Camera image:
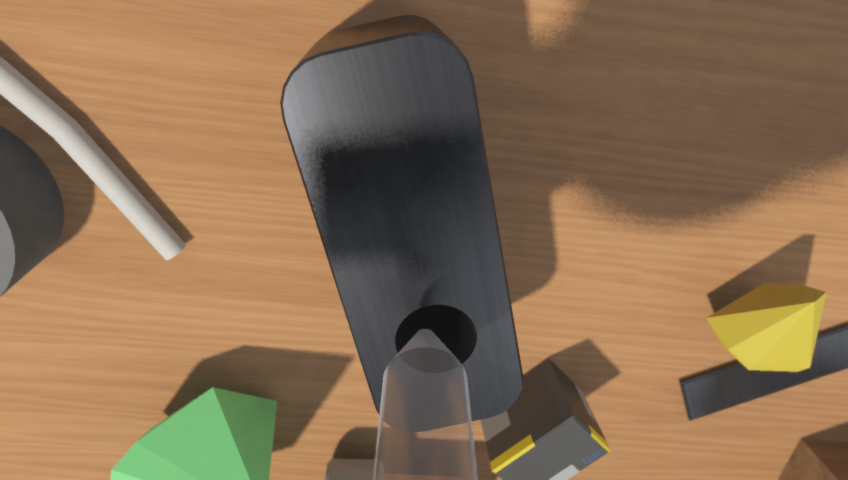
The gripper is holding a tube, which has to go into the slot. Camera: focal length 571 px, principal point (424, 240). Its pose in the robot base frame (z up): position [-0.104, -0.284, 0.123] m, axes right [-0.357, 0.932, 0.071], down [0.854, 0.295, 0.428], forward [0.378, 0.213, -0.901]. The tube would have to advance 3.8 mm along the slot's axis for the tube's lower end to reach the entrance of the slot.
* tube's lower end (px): (425, 336)
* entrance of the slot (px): (436, 339)
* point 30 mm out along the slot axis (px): (453, 455)
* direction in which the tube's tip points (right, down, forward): [0.00, -0.44, 0.90]
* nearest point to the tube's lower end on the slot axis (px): (437, 351)
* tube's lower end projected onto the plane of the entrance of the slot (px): (423, 325)
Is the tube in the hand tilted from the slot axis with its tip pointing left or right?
right
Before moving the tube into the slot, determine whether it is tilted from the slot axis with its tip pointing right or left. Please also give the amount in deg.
right, 4°
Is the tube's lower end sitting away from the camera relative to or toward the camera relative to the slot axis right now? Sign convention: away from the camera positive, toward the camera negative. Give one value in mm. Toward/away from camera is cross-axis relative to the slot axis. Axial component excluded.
-3.8
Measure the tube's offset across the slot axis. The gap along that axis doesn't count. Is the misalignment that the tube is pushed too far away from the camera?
No
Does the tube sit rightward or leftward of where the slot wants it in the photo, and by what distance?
Leftward, 2.1 mm
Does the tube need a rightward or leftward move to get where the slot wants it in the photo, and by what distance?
Rightward, 2.1 mm
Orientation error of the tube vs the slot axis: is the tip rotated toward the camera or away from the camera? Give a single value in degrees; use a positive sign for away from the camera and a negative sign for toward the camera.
0
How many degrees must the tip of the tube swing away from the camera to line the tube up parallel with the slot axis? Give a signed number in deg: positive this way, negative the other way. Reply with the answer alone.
0
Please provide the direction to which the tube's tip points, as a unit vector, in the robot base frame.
[-0.04, 0.06, -1.00]
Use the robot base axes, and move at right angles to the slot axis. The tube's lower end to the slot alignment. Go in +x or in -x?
+x
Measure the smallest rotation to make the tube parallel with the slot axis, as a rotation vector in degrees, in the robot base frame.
[-4, -2, 0]
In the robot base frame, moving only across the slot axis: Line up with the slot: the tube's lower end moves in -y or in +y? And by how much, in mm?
+y, 3.6 mm
